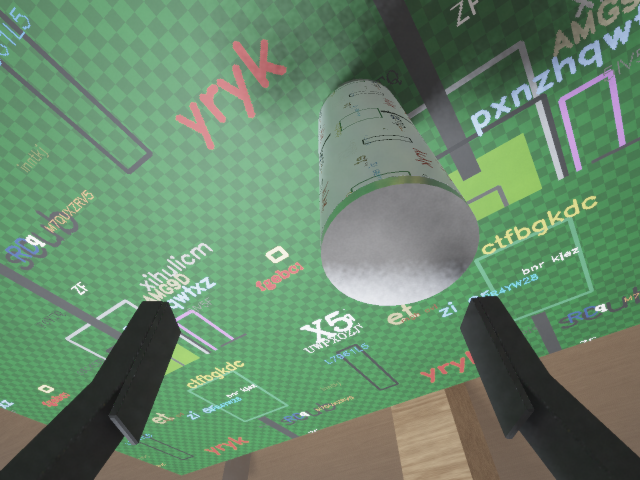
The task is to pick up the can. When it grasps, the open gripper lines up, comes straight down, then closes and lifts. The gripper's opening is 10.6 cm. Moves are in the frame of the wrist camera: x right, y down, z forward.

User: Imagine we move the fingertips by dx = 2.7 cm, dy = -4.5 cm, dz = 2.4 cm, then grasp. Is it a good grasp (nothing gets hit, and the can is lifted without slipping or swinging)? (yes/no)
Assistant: yes

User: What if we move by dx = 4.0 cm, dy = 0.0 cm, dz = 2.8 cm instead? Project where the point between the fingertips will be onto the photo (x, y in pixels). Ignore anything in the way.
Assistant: (409, 300)

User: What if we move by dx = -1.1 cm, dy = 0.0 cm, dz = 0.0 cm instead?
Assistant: (289, 314)

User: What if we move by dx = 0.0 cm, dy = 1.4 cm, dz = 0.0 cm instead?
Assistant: (320, 354)

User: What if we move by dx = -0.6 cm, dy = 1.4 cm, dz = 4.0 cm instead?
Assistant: (308, 326)
